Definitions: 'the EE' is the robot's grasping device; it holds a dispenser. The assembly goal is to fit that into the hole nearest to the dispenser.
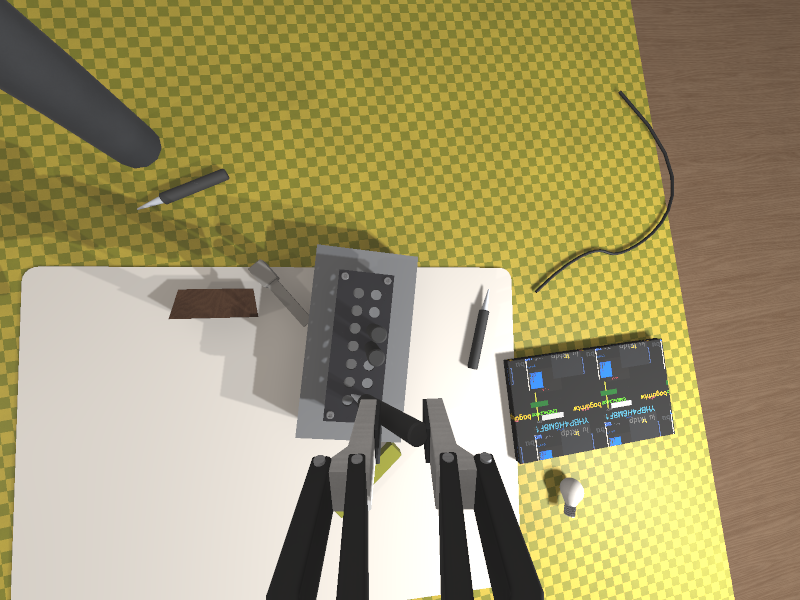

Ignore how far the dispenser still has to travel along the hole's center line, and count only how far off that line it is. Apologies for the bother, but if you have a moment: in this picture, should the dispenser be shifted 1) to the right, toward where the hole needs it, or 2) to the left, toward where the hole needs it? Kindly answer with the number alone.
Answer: 2
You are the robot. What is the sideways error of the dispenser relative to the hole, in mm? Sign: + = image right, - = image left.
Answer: +2 mm
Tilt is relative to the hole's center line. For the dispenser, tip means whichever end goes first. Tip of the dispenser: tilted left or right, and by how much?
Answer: Left by 20°
